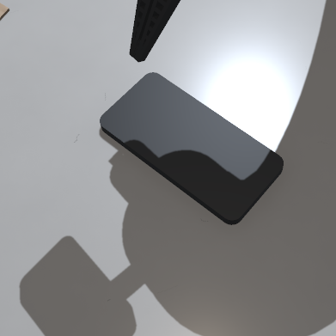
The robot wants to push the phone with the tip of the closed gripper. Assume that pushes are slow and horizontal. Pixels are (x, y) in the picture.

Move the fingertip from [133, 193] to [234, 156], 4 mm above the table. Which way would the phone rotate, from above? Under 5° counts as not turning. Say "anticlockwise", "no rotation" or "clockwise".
anticlockwise
